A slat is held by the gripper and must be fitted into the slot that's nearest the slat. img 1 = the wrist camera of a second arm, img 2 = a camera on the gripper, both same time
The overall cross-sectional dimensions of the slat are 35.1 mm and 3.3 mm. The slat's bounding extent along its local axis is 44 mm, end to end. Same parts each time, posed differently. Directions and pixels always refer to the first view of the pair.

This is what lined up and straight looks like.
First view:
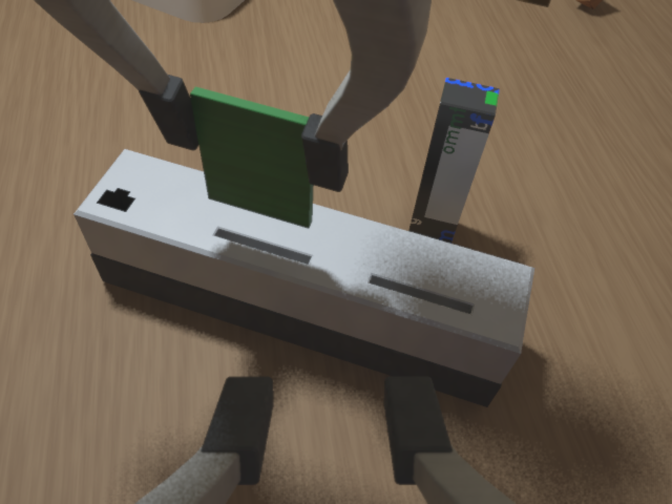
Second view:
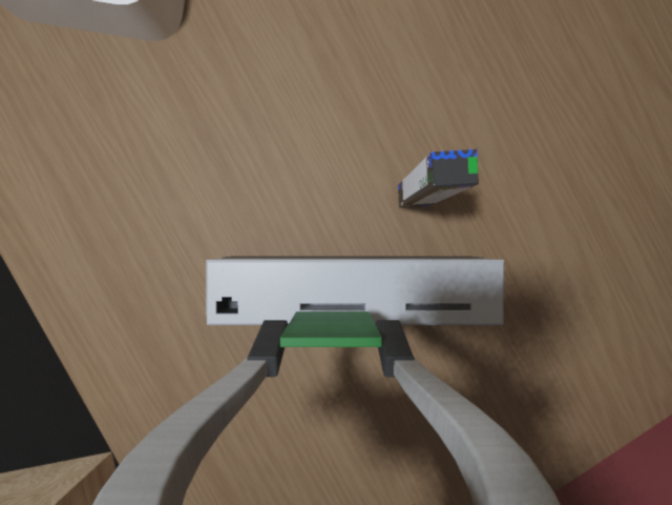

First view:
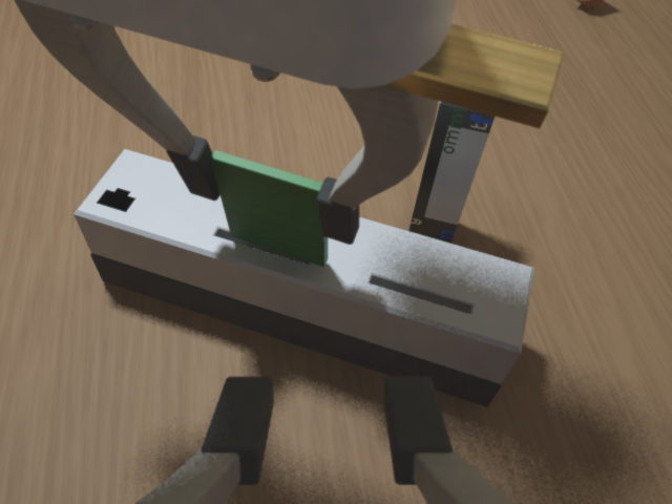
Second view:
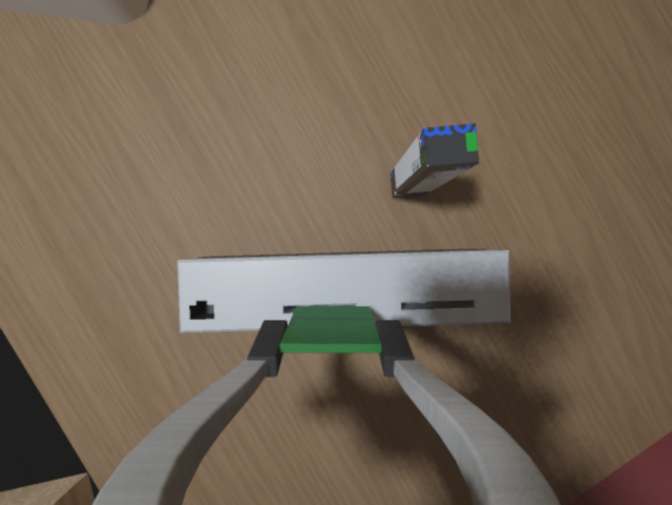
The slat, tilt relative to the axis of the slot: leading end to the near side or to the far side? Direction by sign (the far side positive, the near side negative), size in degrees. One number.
+6
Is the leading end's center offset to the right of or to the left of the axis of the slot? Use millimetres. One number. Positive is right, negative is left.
+6
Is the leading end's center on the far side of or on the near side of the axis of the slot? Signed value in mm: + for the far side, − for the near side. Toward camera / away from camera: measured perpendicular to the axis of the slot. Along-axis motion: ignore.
-3
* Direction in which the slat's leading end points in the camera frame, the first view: [-0.01, 0.50, 0.86]
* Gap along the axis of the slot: 1 mm

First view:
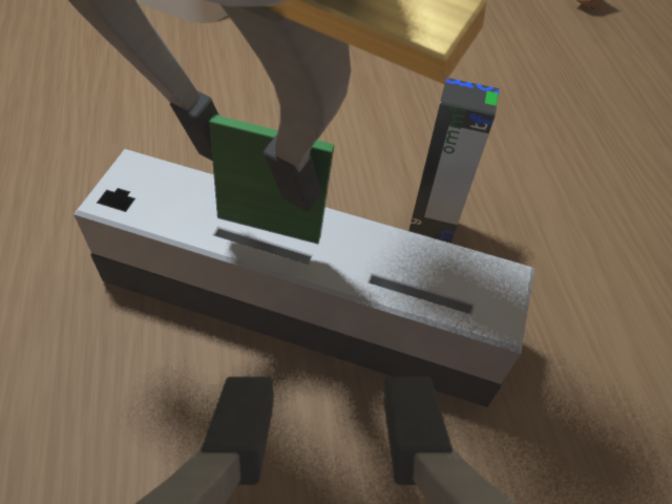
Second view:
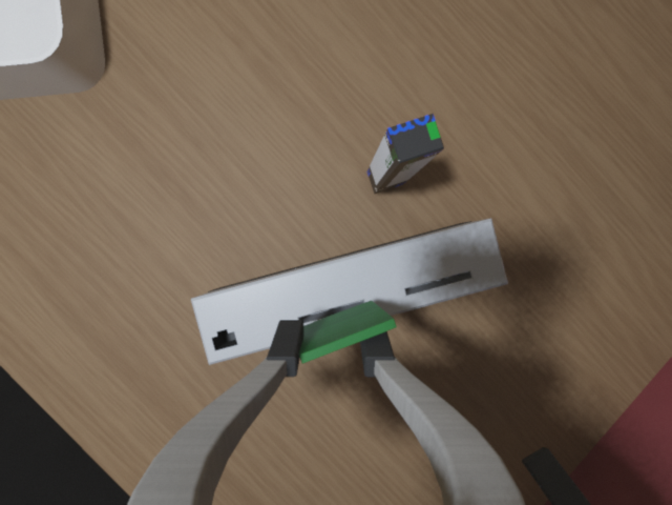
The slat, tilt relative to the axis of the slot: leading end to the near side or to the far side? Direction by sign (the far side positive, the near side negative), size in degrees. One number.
+1
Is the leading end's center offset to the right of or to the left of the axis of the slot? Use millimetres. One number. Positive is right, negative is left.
+3
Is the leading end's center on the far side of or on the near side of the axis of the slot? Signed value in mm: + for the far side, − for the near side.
-2
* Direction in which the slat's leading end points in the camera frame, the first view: [-0.11, 0.58, 0.81]
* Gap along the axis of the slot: 12 mm

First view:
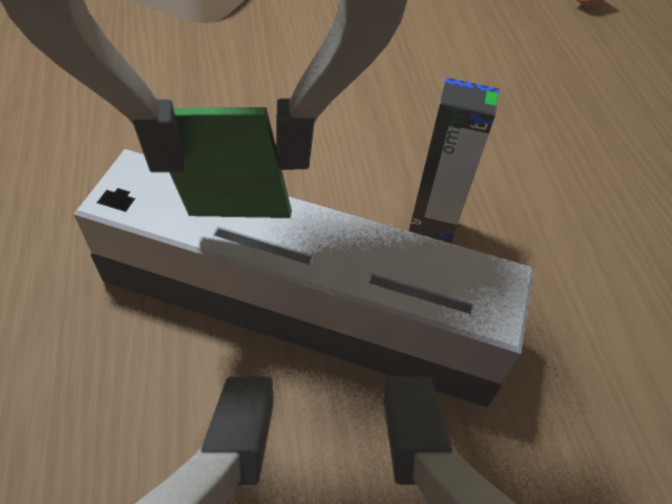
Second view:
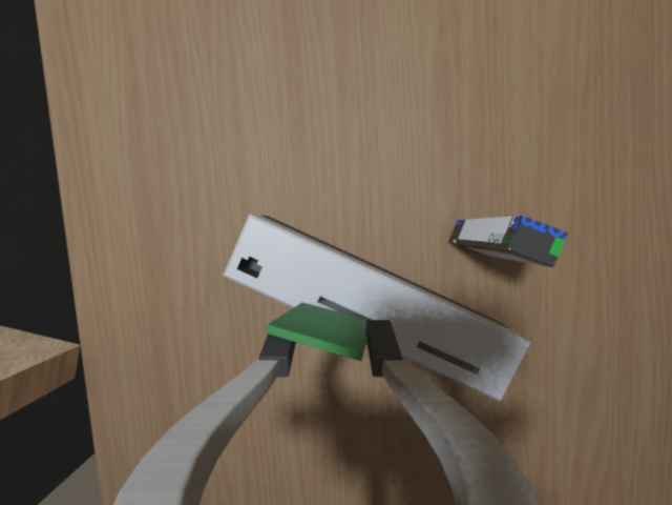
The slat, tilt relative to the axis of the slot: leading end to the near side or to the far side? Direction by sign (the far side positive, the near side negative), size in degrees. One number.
-3
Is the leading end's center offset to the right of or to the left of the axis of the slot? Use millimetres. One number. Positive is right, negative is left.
-7
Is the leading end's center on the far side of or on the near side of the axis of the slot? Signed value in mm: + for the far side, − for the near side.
+3
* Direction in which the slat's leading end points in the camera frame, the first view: [0.10, 0.61, 0.78]
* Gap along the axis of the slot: 14 mm
